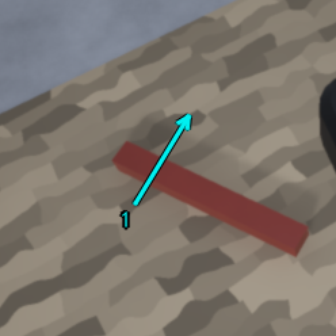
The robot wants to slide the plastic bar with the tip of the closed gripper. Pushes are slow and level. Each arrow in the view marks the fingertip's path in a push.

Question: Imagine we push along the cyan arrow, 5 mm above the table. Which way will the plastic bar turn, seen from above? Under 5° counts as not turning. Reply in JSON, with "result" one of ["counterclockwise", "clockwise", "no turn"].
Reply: {"result": "clockwise"}
